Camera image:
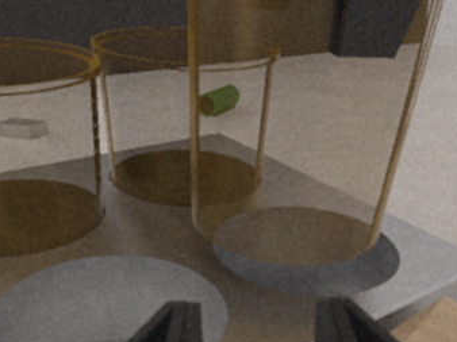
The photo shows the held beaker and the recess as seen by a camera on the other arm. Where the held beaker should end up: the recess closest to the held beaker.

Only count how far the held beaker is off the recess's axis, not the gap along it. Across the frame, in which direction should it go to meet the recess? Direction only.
right
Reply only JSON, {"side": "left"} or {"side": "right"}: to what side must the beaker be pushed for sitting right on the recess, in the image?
{"side": "right"}
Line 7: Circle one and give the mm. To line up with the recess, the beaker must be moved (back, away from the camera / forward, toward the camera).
Back, away from the camera, 5.5 mm
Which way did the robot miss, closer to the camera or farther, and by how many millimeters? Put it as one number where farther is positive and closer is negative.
-5.5 mm
